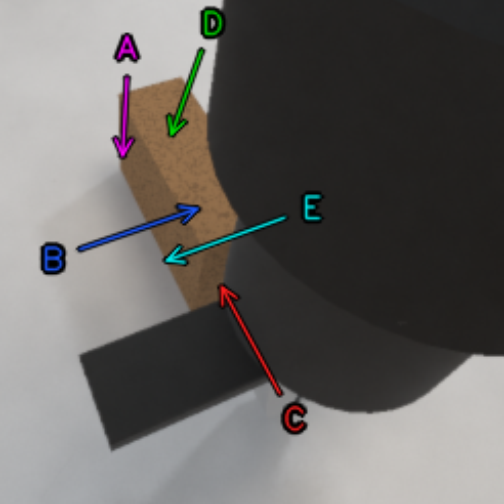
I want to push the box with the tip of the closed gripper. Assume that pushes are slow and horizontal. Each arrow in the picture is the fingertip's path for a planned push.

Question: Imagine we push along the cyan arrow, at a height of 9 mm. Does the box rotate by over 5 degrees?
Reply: Yes
